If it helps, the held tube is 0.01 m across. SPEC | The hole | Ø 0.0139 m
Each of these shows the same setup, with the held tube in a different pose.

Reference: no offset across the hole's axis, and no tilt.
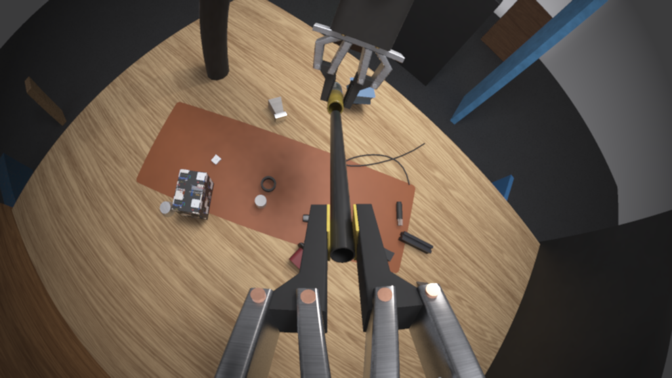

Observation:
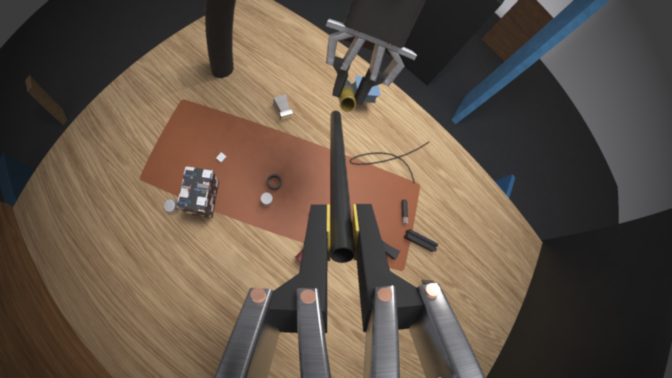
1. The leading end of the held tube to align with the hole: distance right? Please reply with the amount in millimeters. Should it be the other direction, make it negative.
+13.2
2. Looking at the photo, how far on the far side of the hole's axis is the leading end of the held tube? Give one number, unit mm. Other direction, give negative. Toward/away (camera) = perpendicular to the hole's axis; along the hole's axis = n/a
+2.2
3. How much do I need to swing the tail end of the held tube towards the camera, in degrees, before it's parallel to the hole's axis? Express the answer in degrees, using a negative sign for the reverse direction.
0
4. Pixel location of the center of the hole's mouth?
(347, 104)
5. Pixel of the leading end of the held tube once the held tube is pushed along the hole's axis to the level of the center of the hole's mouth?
(335, 107)

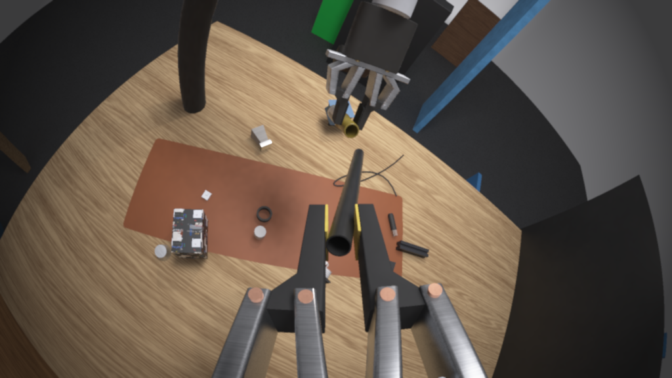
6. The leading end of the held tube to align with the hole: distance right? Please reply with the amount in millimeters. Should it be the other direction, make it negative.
+0.7
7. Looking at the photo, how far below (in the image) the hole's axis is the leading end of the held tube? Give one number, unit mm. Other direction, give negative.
+13.5
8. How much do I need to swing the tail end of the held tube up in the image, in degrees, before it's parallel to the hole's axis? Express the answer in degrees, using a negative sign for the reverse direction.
-10
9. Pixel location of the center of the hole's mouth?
(351, 131)
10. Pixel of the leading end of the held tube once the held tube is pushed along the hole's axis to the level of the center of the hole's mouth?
(350, 142)

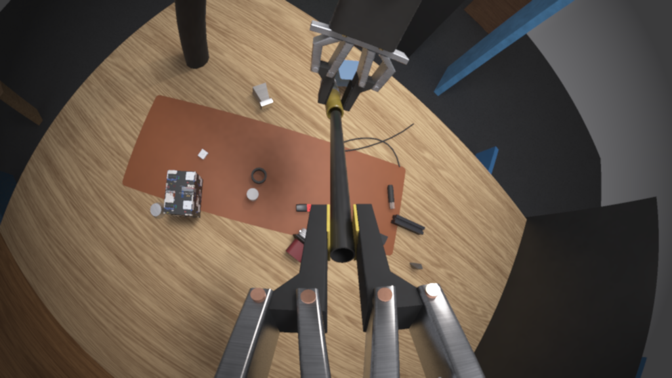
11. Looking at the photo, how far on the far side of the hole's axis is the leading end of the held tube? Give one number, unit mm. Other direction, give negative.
-0.5
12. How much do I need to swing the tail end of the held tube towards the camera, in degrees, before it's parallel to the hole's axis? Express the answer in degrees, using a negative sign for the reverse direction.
-8
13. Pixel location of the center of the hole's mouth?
(335, 113)
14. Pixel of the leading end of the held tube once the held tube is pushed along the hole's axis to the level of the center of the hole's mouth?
(335, 113)

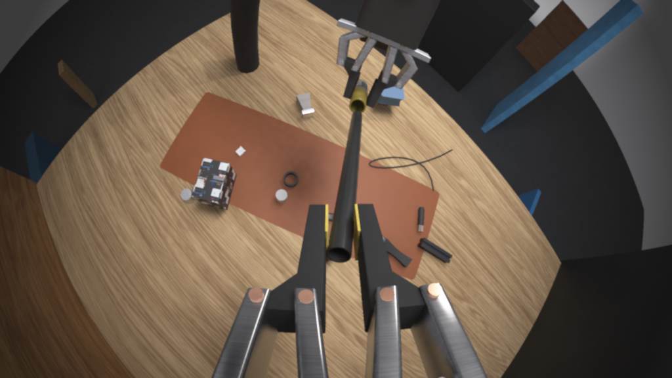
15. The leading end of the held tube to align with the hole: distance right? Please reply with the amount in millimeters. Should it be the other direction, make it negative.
-0.7
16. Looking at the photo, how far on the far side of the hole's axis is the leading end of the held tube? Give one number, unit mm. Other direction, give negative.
+4.1
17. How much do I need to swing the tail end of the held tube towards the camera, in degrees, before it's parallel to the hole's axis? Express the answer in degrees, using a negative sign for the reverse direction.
0
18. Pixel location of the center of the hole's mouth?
(357, 106)
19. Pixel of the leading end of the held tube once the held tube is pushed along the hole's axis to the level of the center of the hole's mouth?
(357, 110)

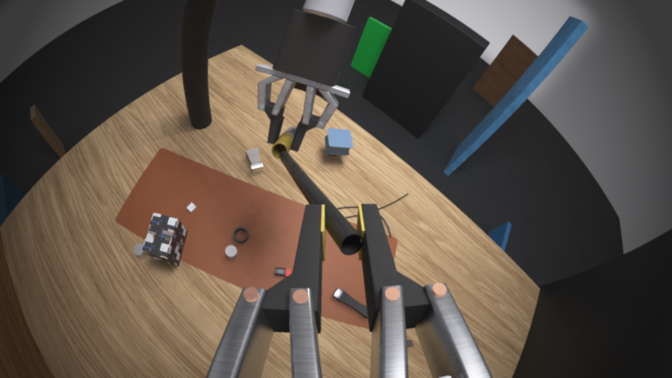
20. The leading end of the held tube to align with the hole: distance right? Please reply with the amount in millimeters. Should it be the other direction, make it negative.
-4.8
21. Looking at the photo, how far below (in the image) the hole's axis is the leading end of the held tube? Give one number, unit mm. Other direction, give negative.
+4.6
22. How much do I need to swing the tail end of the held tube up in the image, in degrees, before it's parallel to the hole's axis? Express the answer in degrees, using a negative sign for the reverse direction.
-2
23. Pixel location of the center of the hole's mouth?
(279, 150)
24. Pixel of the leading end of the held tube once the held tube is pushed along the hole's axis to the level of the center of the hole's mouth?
(284, 155)

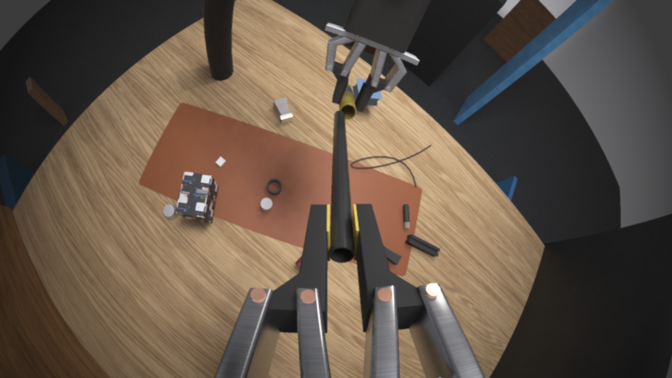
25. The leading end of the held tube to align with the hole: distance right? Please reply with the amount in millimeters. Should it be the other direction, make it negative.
+8.7
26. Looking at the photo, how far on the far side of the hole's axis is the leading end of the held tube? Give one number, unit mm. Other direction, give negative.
-1.3
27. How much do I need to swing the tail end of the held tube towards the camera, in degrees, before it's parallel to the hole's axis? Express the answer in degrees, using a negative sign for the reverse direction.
0
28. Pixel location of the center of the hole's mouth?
(348, 111)
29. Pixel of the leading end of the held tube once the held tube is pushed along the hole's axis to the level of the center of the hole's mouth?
(339, 111)

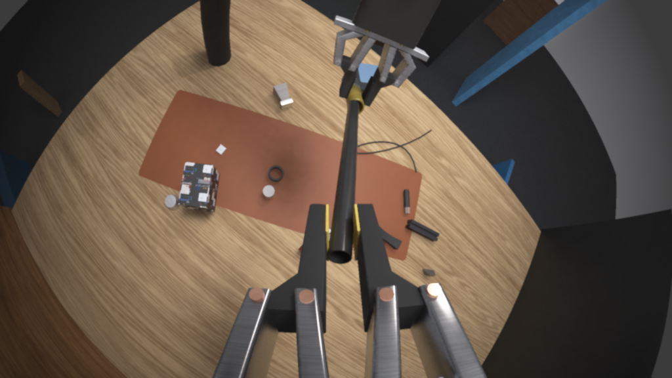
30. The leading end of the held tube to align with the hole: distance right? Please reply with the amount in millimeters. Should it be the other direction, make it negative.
+1.9
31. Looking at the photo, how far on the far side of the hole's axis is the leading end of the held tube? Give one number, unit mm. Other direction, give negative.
-7.5
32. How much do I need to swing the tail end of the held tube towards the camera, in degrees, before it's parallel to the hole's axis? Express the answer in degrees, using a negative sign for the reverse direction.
-2
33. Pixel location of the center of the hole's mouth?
(355, 106)
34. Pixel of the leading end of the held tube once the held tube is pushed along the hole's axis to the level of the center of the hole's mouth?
(352, 100)
